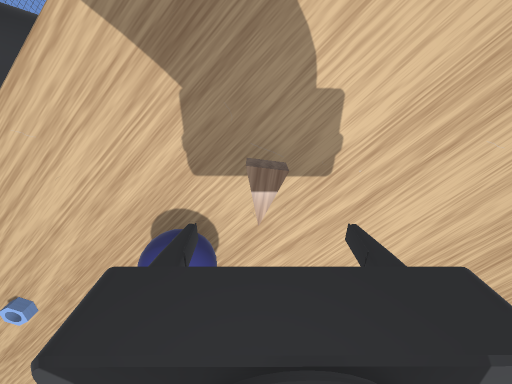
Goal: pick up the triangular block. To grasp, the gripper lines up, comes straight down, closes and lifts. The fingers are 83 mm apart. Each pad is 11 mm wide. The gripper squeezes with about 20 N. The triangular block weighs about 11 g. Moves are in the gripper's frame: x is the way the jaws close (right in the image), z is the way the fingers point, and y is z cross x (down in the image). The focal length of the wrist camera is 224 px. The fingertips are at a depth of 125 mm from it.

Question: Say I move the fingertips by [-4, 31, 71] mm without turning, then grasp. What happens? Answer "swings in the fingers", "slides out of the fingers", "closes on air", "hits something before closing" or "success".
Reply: success

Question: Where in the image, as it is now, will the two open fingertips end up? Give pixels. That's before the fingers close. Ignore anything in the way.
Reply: [215, 214] and [307, 214]

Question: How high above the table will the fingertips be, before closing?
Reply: 4 mm

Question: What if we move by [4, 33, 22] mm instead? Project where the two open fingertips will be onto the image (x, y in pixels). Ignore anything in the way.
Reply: [214, 252] and [332, 252]

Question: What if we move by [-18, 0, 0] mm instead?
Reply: [165, 231] and [314, 231]

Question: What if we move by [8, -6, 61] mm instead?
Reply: [225, 179] and [329, 180]
